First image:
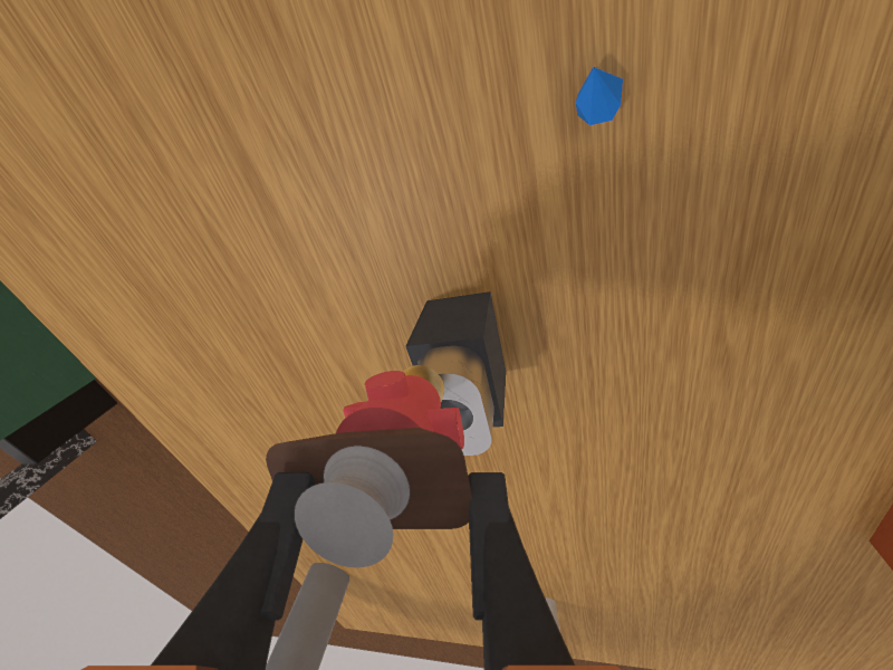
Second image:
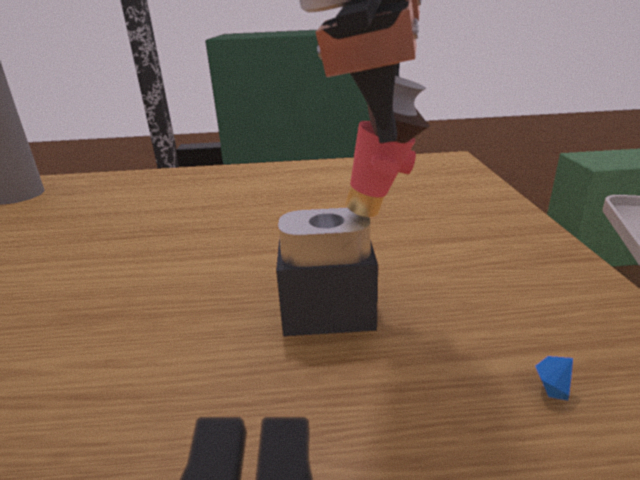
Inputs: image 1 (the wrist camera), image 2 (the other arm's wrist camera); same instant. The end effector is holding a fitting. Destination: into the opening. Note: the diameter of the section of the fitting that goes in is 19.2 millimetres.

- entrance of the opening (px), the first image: (450, 416)
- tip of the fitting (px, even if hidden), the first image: (421, 386)
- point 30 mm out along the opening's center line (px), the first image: (437, 478)
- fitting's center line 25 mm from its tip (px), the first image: (403, 418)
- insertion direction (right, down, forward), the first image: [0.17, -0.55, 0.82]
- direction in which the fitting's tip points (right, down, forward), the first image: [0.17, -0.28, 0.94]
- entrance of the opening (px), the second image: (326, 220)
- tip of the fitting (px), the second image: (361, 208)
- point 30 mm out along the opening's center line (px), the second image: (324, 167)
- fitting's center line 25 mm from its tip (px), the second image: (375, 167)
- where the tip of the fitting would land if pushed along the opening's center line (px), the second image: (361, 213)
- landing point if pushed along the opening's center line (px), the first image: (422, 382)
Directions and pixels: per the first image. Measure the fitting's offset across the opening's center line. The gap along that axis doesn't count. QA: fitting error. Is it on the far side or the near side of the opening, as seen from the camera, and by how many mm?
Near side, 14.9 mm
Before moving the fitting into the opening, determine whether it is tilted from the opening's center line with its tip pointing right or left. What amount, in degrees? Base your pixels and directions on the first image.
4 deg right
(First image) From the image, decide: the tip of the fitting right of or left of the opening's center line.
left
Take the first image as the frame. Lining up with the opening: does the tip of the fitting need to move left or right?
right
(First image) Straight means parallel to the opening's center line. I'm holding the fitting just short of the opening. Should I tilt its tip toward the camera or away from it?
Toward the camera.
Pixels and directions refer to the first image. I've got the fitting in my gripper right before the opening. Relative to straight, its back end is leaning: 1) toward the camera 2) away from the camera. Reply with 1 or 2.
1
